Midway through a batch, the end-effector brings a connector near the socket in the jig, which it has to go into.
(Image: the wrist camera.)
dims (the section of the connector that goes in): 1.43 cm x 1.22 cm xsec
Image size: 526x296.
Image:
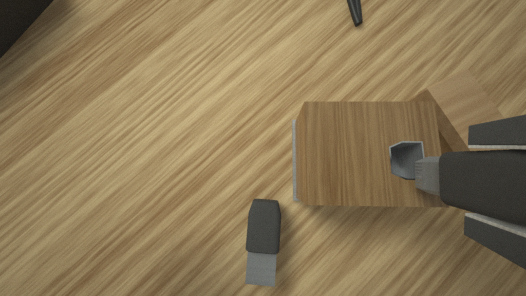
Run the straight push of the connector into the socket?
Not yet. Tilt the connector's back end 5.9° toward the top of the picture and 4.6° away from the viewer, pivoting on its tip. Move the connector 6.6 mm toward the top of the picture and 4.9 mm toward the viewer. Then guide it straight in.
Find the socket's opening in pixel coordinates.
(407, 160)
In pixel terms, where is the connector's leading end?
(431, 174)
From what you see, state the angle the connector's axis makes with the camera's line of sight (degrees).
35.5°
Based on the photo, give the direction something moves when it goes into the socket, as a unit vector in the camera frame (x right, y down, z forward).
[0.03, 0.16, 0.99]
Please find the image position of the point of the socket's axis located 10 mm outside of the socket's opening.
(426, 157)
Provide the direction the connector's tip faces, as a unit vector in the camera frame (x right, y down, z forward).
[0.10, 0.05, 0.99]
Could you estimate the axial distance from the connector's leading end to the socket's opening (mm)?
4.3 mm
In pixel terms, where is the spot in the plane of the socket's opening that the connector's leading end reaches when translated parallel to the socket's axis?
(422, 175)
